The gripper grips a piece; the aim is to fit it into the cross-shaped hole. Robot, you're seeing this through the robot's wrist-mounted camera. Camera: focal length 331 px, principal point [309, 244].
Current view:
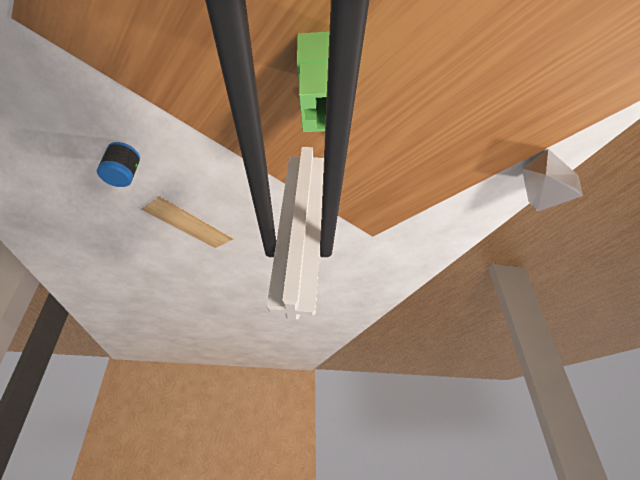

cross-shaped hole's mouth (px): [322, 113]
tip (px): [307, 159]

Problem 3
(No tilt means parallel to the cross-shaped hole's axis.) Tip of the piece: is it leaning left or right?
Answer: Right.

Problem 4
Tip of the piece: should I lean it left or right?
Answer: Left.

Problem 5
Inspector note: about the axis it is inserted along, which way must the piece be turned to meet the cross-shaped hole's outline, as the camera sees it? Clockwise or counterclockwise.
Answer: counterclockwise

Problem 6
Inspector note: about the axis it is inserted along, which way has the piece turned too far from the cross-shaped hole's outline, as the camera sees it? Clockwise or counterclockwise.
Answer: clockwise
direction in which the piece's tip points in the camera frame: [0.08, -0.85, 0.52]
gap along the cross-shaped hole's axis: 41 mm
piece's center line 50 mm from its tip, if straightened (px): [307, 225]

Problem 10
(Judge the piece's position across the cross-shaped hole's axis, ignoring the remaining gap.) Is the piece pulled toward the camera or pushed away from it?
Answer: pushed

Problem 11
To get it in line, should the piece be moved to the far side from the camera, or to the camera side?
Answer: To the camera side, 3 mm.
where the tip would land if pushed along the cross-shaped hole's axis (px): [307, 117]

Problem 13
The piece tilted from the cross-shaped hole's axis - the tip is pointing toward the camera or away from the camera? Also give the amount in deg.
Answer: toward, 1 degree
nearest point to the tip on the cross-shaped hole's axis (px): [324, 156]
